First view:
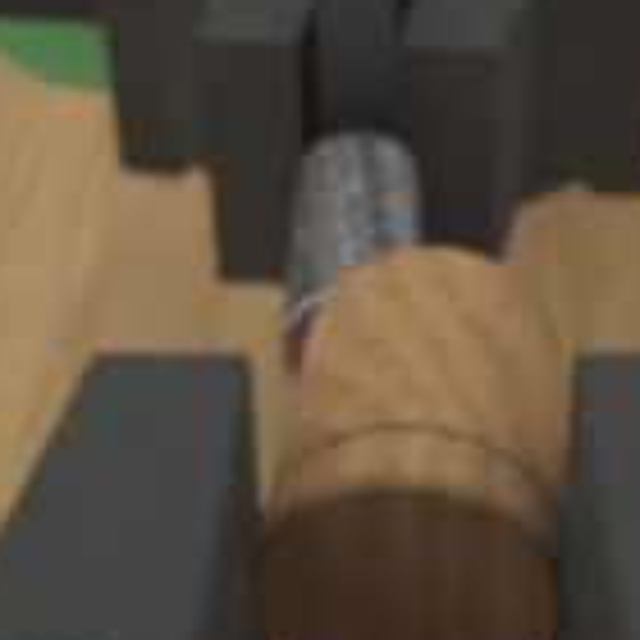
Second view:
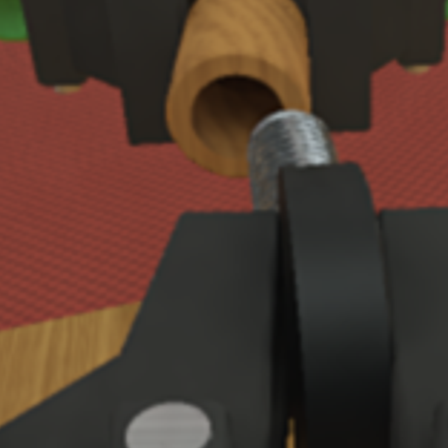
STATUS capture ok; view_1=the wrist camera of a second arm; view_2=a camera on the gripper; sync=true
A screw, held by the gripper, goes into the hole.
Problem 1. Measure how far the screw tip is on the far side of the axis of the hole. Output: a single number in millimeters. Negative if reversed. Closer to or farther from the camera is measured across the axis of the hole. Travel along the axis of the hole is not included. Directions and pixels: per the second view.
1.6

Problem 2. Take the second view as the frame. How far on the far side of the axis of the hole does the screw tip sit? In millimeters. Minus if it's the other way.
1.6

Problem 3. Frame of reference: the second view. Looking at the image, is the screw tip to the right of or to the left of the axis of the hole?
right

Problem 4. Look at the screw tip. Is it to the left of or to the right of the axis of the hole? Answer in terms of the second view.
right
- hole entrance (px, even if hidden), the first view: (435, 358)
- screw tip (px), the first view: (351, 352)
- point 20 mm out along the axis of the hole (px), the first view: (452, 216)
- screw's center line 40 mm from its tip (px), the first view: (362, 115)
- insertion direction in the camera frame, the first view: [-0.08, 0.56, -0.82]
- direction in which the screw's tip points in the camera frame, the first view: [0.01, 0.56, -0.83]
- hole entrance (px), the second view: (238, 117)
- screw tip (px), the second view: (290, 148)
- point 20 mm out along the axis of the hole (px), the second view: (229, 210)
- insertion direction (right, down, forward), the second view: [-0.05, -0.56, 0.83]
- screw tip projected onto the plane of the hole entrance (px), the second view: (290, 133)
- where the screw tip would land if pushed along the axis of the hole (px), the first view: (345, 382)
